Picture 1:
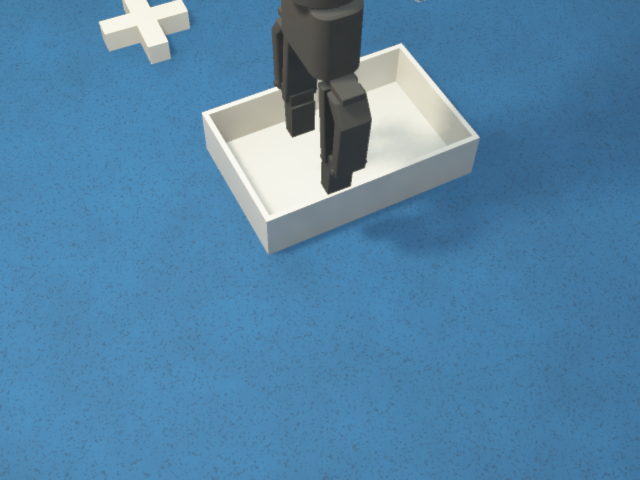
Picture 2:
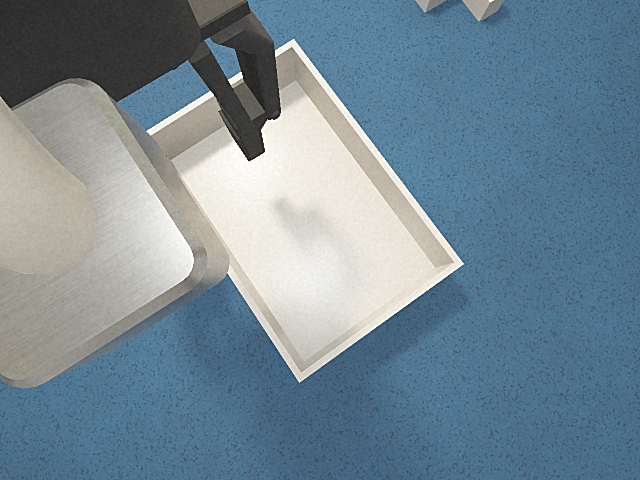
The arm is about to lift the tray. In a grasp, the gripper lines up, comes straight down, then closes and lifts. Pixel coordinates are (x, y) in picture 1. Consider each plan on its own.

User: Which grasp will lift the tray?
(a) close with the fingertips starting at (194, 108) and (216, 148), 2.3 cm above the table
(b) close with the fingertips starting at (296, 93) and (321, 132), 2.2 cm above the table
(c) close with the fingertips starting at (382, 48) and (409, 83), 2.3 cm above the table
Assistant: (b)

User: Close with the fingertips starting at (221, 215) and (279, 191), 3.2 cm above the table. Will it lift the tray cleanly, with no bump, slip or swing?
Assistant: Yes.

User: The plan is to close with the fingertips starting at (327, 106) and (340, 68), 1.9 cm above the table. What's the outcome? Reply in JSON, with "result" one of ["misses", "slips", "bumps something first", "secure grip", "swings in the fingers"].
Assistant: {"result": "secure grip"}

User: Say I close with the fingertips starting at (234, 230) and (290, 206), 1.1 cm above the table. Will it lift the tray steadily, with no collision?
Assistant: Yes

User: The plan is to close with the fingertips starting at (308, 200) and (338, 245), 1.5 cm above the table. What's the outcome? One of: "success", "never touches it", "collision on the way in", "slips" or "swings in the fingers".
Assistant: success

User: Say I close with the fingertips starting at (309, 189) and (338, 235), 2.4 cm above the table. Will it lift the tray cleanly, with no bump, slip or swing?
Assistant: Yes
